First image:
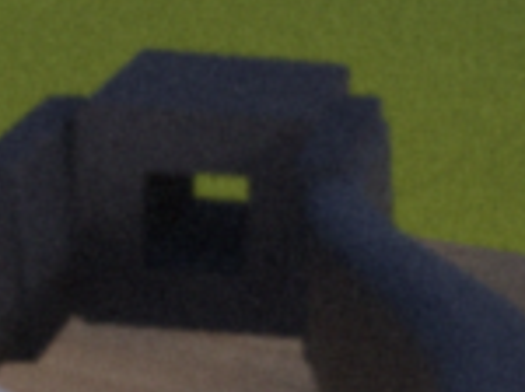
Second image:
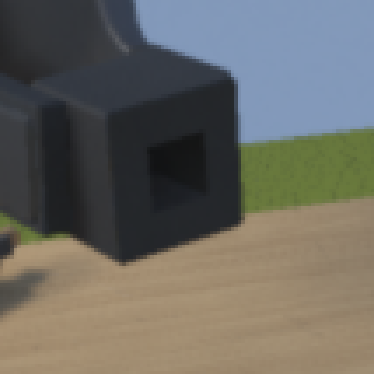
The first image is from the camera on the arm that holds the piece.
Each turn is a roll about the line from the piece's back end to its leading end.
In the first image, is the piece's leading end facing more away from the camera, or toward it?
away
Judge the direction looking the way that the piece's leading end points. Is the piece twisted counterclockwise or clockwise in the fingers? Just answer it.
clockwise
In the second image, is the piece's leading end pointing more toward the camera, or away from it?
toward
